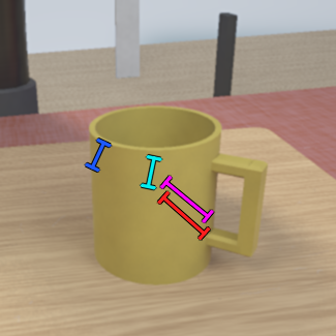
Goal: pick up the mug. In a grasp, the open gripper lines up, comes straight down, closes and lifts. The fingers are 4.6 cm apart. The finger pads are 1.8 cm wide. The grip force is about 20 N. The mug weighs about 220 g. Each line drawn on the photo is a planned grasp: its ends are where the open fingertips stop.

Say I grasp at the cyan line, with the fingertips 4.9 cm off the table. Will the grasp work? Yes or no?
Yes
